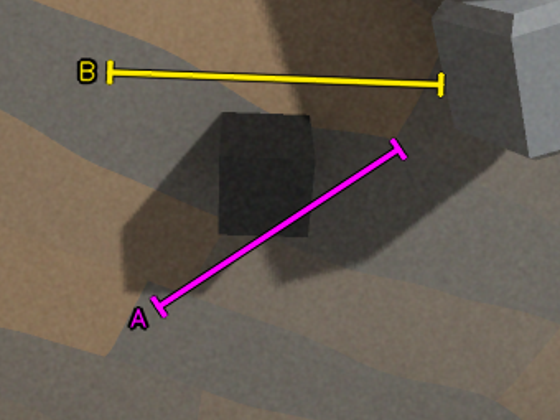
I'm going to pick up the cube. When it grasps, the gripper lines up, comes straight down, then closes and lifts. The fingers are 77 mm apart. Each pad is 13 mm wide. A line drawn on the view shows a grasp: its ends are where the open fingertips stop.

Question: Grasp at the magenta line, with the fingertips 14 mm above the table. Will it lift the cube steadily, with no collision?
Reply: No.
